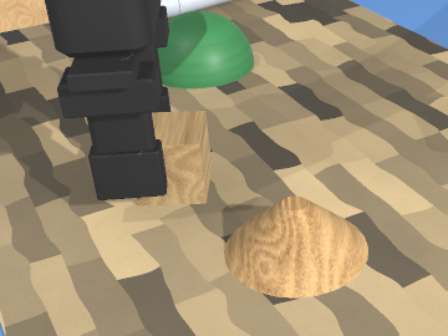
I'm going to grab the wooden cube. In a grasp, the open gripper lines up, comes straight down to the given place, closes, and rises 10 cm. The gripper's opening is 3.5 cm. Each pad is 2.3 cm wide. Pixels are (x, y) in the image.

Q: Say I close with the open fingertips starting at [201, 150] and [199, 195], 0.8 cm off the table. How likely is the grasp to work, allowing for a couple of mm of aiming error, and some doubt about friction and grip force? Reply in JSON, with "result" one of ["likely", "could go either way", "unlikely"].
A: {"result": "could go either way"}
